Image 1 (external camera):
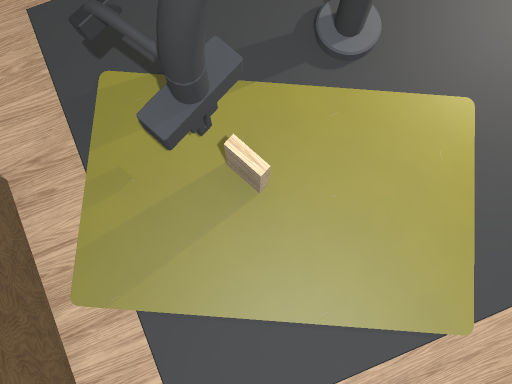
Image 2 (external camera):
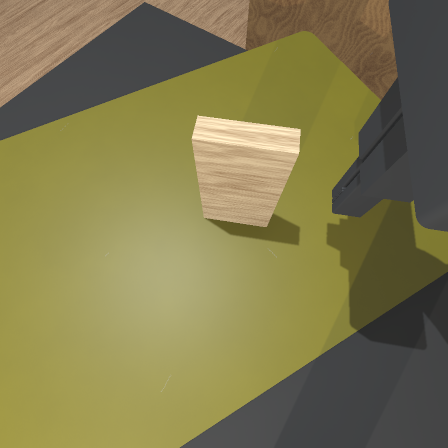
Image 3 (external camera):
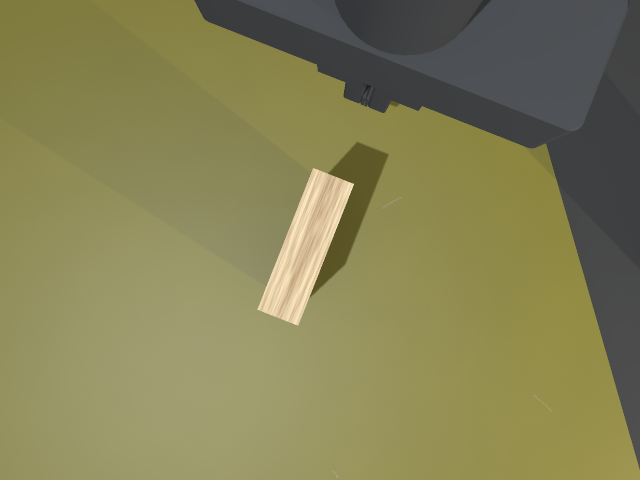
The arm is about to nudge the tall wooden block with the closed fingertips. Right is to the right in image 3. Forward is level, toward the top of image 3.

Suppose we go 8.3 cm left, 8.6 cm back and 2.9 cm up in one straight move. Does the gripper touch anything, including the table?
Yes
